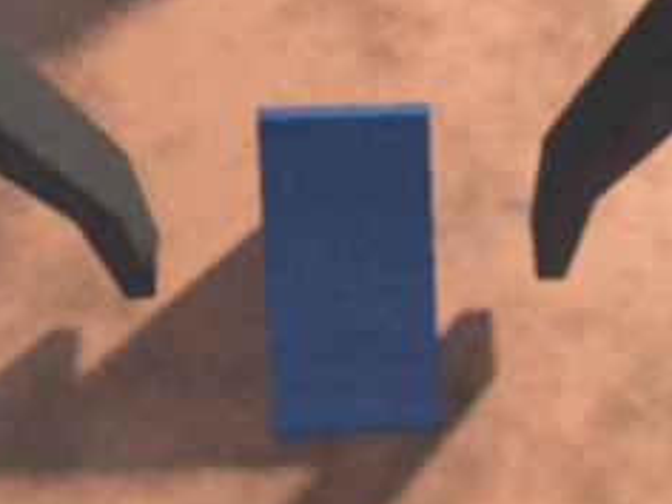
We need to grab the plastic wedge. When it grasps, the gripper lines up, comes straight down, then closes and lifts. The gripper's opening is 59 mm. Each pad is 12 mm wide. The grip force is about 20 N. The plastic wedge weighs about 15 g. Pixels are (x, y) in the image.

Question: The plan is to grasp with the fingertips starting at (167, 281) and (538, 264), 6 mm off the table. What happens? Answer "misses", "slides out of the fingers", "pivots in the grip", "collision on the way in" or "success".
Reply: success
